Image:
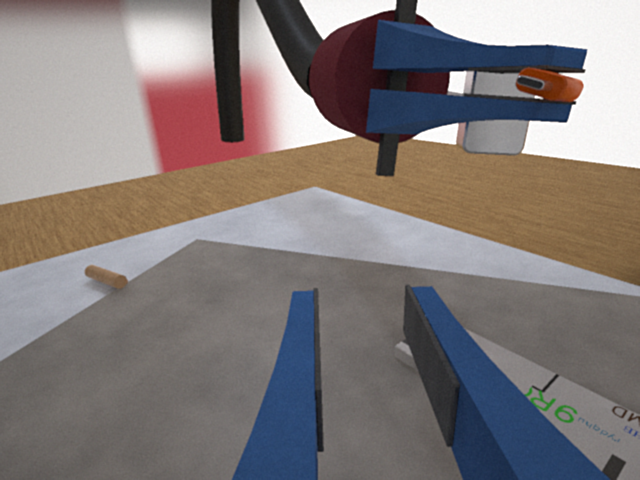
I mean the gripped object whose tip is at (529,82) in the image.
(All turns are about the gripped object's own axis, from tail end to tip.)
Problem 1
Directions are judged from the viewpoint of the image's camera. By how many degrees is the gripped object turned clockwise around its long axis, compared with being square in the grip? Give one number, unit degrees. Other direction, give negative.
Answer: 12
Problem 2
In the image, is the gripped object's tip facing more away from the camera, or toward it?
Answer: Toward
